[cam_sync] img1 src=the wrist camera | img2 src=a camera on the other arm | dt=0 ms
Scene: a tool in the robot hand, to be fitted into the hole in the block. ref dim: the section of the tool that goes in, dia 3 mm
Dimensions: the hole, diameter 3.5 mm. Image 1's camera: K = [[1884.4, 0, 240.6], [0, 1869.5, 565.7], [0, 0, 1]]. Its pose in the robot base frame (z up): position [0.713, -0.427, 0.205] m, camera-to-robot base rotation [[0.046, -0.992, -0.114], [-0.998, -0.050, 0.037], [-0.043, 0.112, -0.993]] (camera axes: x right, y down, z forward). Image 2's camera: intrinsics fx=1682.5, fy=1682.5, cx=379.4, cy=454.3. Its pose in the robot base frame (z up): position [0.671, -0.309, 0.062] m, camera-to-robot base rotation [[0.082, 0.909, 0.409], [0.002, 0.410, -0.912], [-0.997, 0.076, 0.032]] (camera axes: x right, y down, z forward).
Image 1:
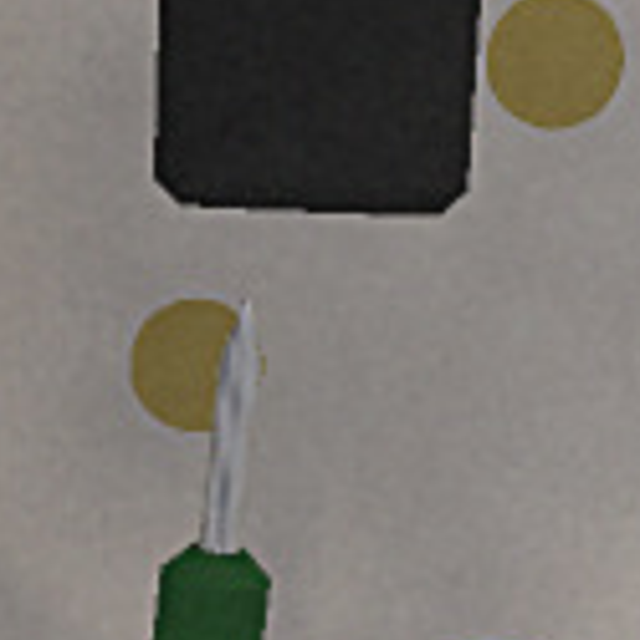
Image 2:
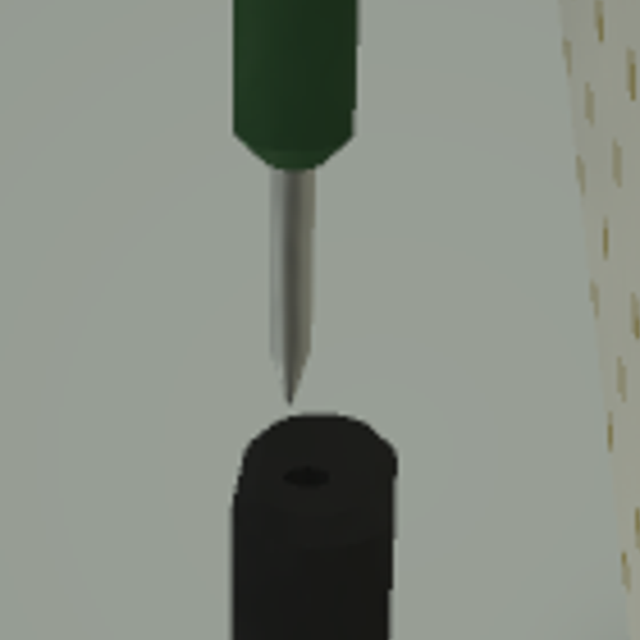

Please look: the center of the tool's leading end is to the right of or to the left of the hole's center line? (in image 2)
left
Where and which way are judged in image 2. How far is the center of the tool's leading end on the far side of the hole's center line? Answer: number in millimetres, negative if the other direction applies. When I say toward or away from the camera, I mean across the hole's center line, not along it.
-0.9
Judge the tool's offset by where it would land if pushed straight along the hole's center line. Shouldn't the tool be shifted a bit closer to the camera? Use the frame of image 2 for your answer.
No
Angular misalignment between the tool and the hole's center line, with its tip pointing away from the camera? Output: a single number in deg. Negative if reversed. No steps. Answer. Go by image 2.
4
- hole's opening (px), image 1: (266, 207)
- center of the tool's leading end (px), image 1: (248, 297)
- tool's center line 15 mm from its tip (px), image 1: (224, 503)
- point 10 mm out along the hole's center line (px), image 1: (260, 349)
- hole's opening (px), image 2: (307, 477)
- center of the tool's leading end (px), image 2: (289, 404)
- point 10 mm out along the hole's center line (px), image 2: (310, 351)
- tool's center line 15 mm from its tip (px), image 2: (292, 207)
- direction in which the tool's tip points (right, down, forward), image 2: [-0.04, 0.88, 0.48]
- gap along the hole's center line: 6.2 mm
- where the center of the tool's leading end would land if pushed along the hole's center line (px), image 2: (287, 481)
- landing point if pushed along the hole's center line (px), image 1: (252, 208)
